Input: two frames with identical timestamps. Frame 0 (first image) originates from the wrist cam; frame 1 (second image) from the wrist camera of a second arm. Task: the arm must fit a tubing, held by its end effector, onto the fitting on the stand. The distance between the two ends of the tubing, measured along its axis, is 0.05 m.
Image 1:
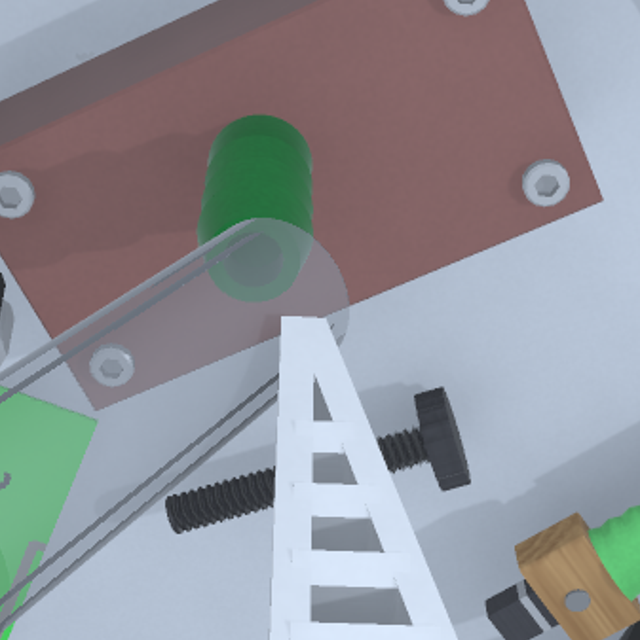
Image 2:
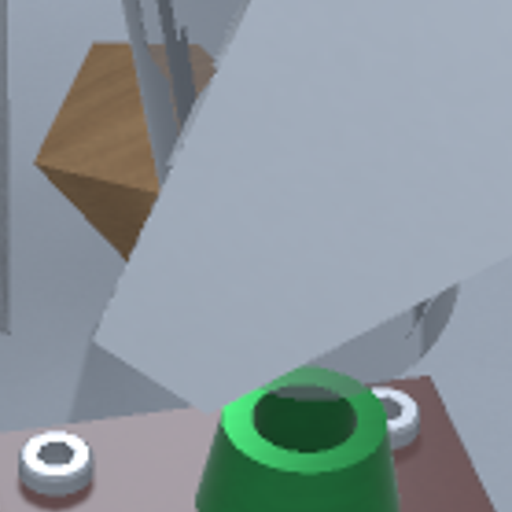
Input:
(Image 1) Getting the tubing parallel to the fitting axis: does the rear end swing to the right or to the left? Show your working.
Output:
Leading end at x=278, y=293
30 mm back along its center line: x=92, y=429
If it were straight, that would be at x=273, y=456
The difference has a component of 184.6 px to the left
At about 12.69 px/mm, that's 184.6 / 12.69 = 14.5 mm
Its rear end leans asin(14.5 / 30) = 29° that way, so its leading end points to the right
Answer: right
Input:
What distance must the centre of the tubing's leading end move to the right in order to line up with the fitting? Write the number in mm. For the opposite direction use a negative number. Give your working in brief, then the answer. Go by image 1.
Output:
Leading end at x=278, y=293, fitting at x=253, y=259
Gap along the axis ≈ 8.3 mm
Pushed straight on, it lands at x=280, y=258
Its miss has a component of 26.8 px to the right
Scale that way ≈ 9.96 px/mm
Offset = 26.8 / 9.96 = 2.7 mm
Answer: -2.7
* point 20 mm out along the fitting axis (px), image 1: x=246, y=350
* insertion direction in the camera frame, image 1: [-0.02, -0.47, 0.88]
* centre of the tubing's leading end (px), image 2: x=319, y=272
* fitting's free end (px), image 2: x=304, y=418
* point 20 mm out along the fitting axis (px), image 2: x=327, y=117
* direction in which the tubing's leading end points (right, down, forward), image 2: [0.09, 0.27, 0.96]
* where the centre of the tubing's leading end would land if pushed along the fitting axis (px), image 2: x=310, y=388
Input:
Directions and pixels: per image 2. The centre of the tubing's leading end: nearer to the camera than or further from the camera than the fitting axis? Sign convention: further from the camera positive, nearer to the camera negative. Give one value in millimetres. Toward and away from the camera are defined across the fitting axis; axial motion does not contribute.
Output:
2.7
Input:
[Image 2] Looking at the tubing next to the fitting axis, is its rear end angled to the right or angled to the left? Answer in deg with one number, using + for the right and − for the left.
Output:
-4
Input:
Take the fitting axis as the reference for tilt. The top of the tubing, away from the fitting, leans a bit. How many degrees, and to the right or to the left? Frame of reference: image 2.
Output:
4° to the left
